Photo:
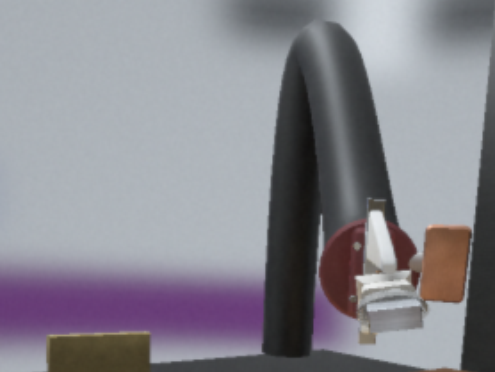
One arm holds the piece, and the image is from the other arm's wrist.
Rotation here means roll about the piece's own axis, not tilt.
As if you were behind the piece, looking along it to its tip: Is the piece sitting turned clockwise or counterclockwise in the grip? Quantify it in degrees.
Clockwise, 10 deg
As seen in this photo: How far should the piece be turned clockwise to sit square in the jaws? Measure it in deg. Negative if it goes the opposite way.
10
